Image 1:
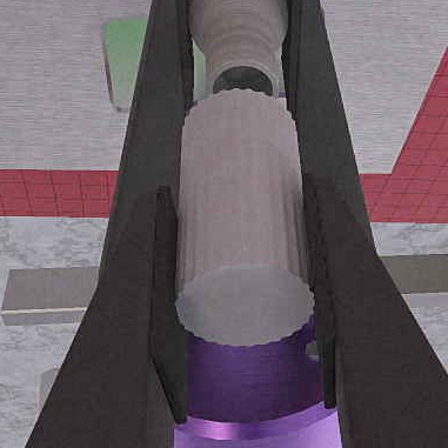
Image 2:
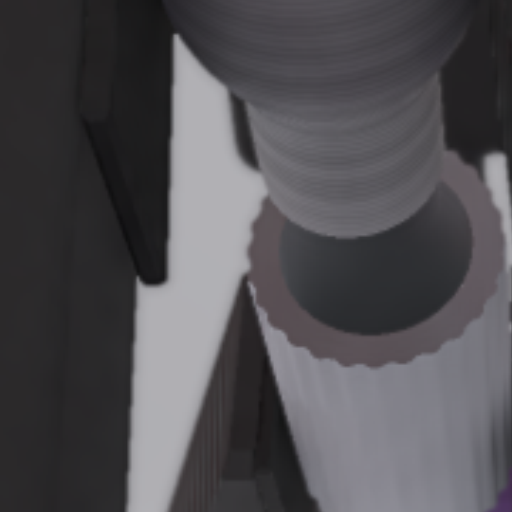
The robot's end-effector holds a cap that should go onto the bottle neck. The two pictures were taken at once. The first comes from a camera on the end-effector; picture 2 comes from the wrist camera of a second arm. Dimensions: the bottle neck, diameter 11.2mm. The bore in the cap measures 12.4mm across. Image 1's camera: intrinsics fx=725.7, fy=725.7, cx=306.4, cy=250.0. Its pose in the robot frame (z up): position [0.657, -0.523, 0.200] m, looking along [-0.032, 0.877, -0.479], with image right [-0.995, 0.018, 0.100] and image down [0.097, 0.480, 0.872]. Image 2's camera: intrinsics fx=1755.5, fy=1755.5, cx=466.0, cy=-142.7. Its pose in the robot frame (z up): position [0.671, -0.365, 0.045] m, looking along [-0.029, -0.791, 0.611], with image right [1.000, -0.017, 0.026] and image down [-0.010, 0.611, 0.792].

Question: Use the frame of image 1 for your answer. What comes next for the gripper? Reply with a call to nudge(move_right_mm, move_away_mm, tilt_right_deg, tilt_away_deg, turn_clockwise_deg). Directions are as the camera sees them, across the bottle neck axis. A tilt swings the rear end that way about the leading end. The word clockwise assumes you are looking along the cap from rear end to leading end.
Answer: nudge(0.8, -1.5, 1, 0, 0)

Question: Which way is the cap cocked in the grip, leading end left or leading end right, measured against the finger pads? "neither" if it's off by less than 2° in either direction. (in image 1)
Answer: neither

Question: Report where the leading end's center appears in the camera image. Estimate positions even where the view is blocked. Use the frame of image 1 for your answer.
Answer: [239, 134]

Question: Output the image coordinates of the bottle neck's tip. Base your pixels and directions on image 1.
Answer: [242, 91]

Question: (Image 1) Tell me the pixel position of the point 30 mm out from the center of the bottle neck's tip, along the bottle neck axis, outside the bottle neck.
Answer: [251, 238]

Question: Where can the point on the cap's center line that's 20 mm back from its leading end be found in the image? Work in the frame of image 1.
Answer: [243, 236]

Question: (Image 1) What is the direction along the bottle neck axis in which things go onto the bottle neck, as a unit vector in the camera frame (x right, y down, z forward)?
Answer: [-0.09, -0.76, 0.64]

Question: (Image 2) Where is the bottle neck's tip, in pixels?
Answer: [352, 156]

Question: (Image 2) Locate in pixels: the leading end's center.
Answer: [376, 244]

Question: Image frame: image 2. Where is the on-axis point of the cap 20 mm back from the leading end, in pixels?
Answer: [398, 379]

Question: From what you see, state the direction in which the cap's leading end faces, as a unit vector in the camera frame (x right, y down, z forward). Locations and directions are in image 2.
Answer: [-0.04, -0.65, -0.76]

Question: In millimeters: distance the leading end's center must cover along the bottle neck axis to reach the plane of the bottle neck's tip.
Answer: 8 mm

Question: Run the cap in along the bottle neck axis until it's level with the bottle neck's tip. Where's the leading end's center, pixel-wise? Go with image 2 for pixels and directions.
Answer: [366, 176]

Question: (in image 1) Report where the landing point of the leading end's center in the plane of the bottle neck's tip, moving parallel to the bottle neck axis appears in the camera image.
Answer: [237, 99]
